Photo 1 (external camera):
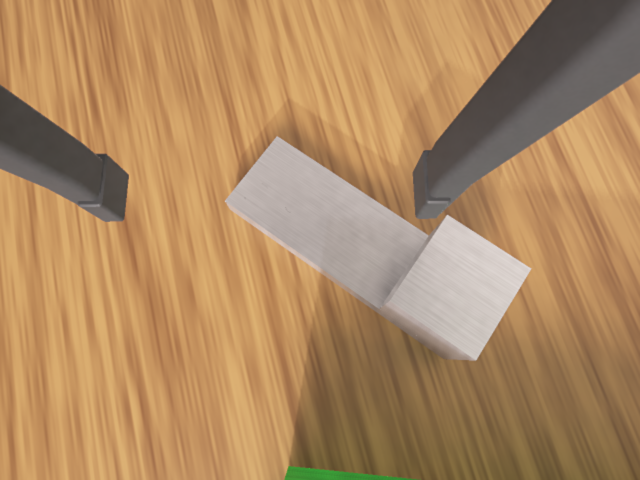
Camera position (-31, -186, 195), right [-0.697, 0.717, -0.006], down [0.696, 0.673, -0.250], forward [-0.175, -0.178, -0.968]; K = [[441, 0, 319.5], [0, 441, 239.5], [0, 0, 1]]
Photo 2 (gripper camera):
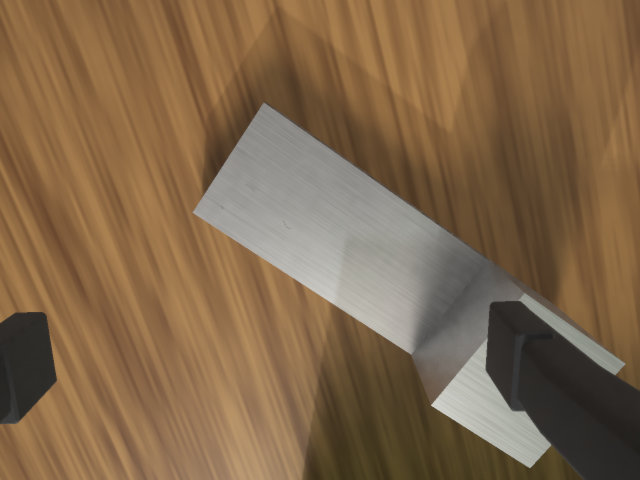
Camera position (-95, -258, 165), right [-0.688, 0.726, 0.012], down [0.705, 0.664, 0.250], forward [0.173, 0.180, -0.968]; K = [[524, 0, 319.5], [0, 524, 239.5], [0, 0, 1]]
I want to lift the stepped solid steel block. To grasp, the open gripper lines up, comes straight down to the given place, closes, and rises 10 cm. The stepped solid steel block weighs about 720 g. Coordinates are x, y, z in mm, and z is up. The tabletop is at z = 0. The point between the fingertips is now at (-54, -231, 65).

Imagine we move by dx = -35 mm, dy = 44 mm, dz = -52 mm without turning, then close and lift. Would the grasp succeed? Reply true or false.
false

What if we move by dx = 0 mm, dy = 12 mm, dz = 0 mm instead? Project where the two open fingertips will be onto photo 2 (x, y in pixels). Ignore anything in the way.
(99, 383) and (524, 372)

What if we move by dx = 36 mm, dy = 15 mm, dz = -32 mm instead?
(73, 414) and (391, 407)
